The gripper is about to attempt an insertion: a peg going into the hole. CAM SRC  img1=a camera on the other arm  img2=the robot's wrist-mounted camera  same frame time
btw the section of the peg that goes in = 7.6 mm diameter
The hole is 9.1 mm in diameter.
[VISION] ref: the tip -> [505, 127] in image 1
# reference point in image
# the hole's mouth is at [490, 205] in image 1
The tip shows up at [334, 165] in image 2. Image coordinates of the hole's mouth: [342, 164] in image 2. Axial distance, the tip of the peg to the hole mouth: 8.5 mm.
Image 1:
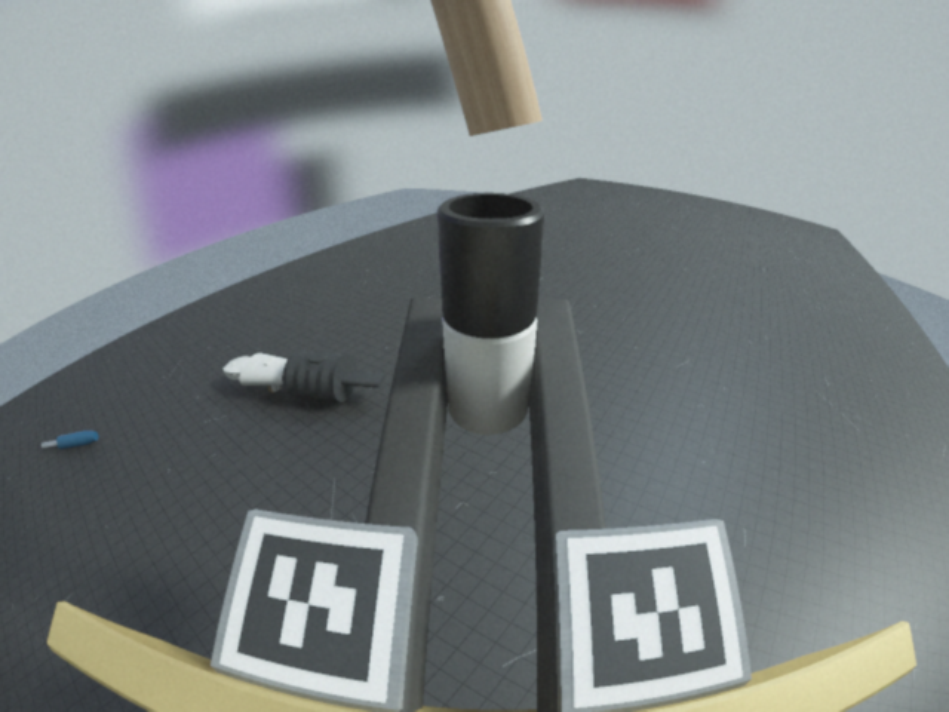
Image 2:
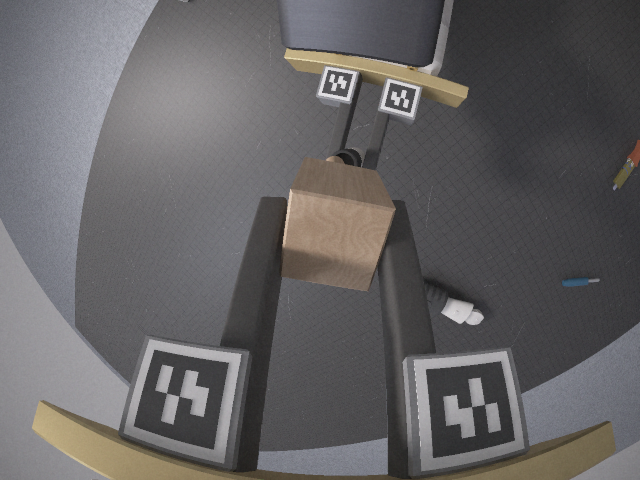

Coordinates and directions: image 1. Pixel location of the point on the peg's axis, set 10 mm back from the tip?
[481, 36]

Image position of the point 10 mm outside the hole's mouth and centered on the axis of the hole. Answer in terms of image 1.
[491, 113]

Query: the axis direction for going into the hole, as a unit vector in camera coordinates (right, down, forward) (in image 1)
[0.01, 0.79, 0.61]

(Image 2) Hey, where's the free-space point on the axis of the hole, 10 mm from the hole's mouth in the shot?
[337, 166]

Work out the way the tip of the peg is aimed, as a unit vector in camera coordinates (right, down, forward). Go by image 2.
[0.05, -0.48, 0.88]

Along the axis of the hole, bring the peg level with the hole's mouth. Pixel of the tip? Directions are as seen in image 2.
[339, 163]

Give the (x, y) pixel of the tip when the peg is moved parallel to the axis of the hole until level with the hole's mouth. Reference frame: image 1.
[504, 205]

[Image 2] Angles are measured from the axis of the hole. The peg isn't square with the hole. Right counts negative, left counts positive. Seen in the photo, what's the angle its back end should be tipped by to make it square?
12.7°

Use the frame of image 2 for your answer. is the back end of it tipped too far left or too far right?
right

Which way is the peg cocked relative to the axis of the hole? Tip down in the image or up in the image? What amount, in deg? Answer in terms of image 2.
7.9 degrees up

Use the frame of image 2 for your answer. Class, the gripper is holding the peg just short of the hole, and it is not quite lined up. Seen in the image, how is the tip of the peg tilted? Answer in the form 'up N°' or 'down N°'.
up 7.9°

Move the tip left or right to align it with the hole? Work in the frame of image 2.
Right

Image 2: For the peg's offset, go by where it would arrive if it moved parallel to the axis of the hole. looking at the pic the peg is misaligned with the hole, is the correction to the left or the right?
to the right

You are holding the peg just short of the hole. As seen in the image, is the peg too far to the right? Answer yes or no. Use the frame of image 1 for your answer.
Yes

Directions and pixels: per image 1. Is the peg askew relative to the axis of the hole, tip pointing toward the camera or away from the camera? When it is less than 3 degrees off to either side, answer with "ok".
Toward

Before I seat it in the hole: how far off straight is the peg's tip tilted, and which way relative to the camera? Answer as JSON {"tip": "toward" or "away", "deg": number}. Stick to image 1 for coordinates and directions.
{"tip": "toward", "deg": 4.9}
